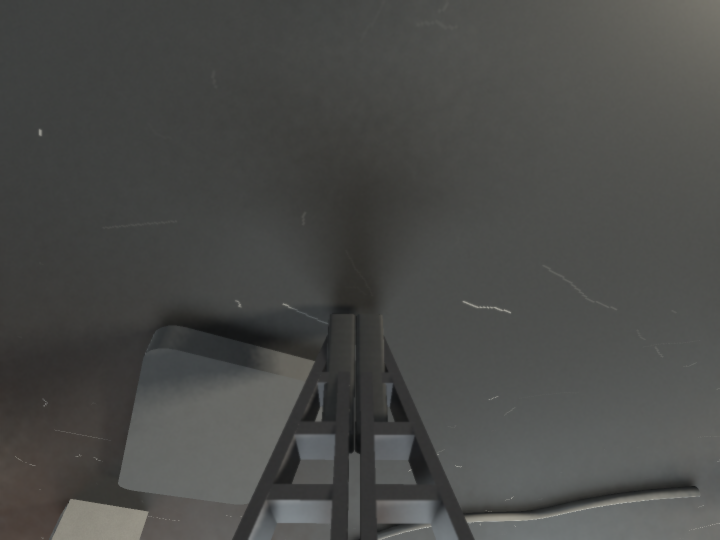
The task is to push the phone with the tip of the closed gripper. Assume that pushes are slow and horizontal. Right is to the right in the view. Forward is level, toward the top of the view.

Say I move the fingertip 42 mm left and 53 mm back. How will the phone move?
It slides along with almost no turn.

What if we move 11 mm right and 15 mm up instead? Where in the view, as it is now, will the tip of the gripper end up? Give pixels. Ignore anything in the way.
[392, 366]

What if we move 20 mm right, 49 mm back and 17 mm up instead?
[410, 445]
